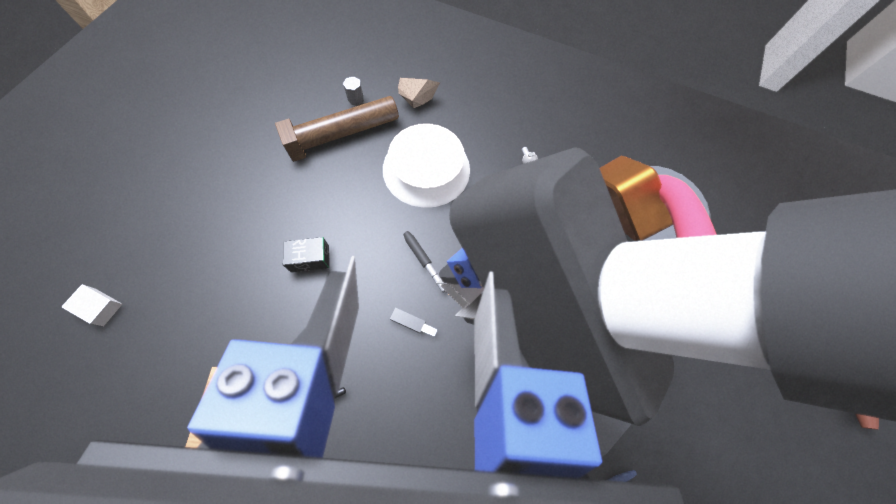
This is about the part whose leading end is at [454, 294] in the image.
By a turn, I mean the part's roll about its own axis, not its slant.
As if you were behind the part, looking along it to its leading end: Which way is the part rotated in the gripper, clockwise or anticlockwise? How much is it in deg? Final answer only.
Clockwise, 30°

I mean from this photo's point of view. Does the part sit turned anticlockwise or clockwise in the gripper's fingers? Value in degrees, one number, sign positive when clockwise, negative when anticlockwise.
-30

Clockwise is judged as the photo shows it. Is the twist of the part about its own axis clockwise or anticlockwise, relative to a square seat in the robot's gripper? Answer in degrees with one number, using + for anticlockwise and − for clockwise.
+30

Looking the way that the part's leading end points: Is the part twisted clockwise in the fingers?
Yes
